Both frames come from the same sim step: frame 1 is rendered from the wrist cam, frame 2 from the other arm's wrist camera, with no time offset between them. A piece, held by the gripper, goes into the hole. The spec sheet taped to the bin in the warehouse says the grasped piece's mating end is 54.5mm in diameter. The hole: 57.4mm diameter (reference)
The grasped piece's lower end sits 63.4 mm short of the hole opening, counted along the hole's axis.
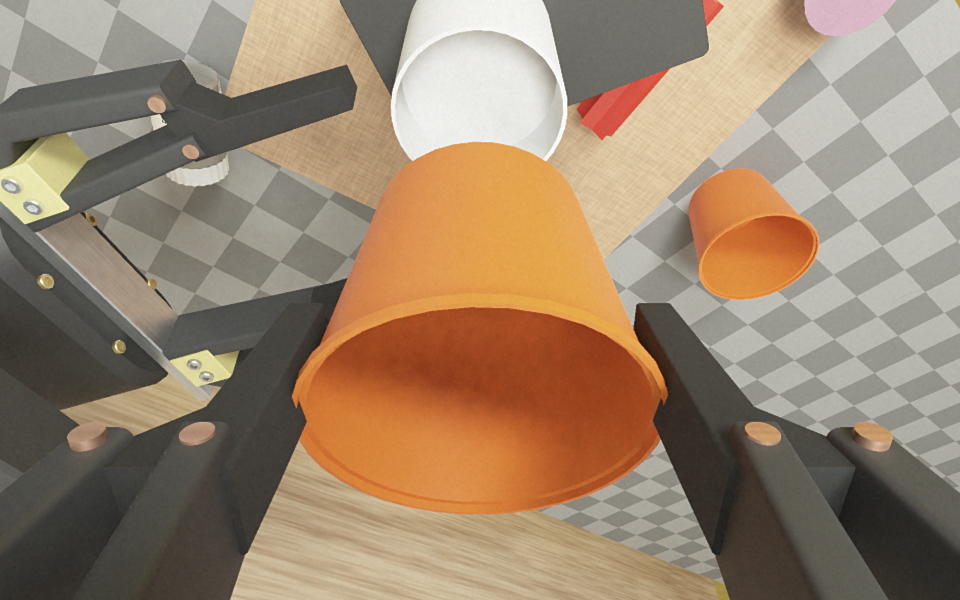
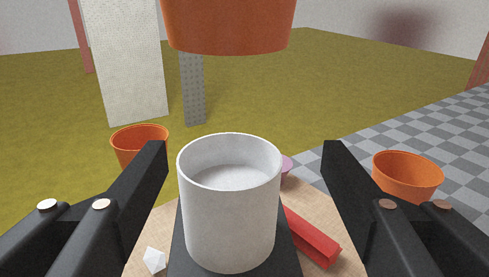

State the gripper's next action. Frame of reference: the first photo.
It's lined up and straight, so push it straight in.
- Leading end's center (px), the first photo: (479, 233)
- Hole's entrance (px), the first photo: (479, 116)
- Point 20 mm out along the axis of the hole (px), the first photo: (479, 147)
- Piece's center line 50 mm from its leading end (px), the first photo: (479, 385)
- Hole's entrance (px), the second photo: (229, 157)
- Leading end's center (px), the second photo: (229, 42)
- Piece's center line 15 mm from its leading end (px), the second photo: (228, 6)
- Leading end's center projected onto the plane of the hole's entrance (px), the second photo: (230, 157)
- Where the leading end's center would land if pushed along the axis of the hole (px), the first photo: (479, 116)
